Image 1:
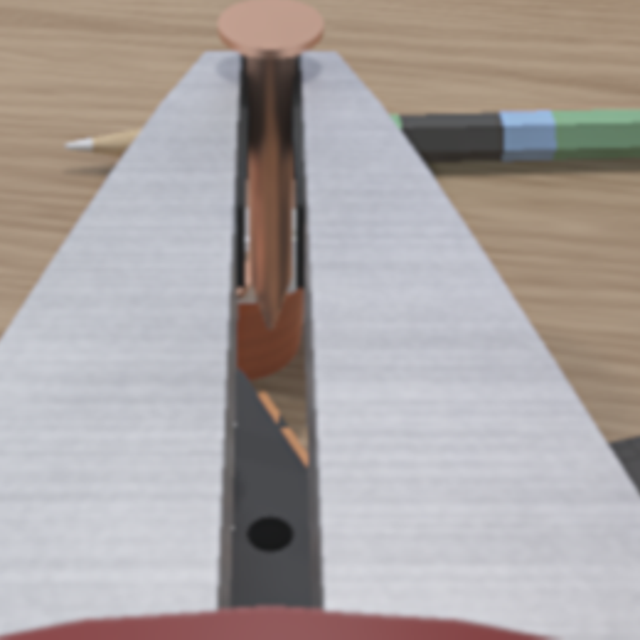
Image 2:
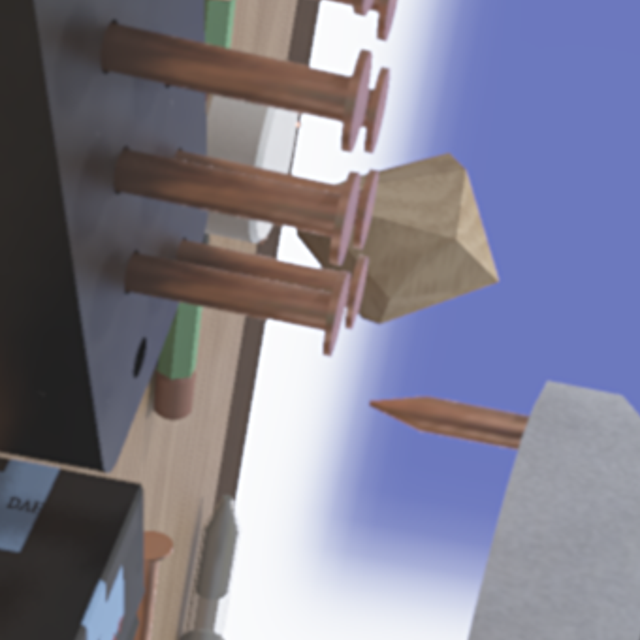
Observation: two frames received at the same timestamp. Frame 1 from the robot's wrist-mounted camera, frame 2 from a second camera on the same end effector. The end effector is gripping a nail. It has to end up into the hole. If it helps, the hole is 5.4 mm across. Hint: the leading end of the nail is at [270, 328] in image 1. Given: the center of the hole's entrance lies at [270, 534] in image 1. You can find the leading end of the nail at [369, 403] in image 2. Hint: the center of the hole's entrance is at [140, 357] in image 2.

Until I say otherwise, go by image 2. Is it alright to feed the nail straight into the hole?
Yes. It's lined up and straight, so guide it straight in.
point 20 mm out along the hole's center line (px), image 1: [270, 395]
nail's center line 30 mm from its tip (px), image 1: [270, 83]
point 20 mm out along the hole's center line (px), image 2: [297, 389]
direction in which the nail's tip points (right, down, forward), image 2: [-0.98, -0.20, -0.09]
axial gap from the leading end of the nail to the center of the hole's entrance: 29.2 mm
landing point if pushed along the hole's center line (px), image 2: [140, 357]
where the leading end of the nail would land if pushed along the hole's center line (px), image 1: [269, 534]
